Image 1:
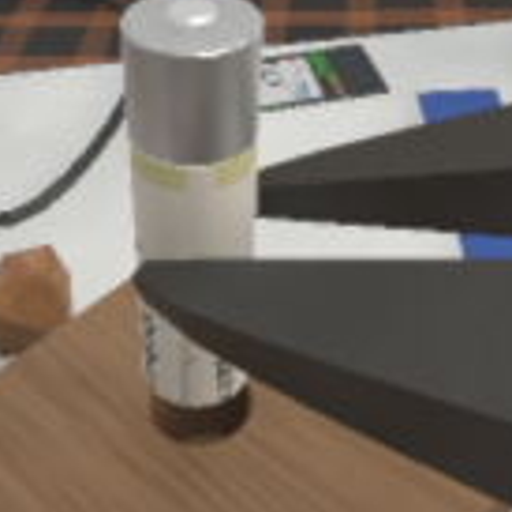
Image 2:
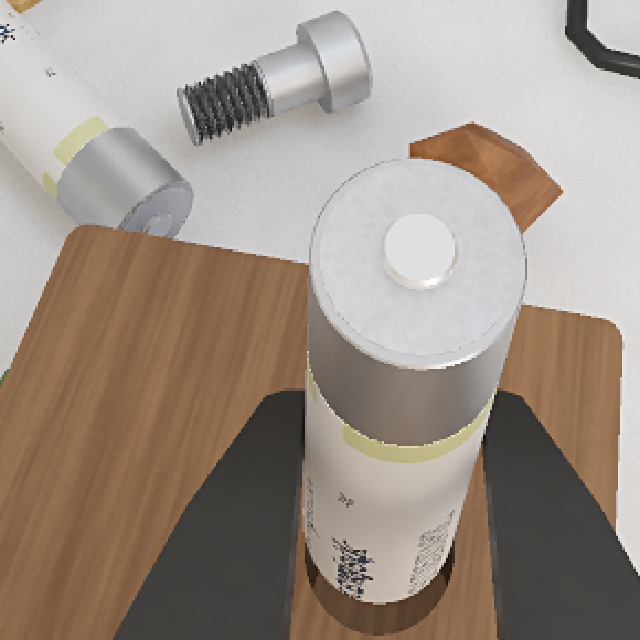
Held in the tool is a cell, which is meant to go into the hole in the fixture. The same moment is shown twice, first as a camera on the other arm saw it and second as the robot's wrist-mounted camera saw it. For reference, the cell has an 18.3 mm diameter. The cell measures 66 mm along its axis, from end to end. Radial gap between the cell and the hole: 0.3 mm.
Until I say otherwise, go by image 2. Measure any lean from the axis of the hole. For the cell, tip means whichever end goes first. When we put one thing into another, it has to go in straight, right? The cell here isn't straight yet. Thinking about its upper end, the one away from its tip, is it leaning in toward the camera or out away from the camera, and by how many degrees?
In toward the camera, 3 degrees.
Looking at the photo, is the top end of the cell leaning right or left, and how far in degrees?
Right, 3°
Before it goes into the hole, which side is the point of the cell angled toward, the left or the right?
It's angled toward the left.
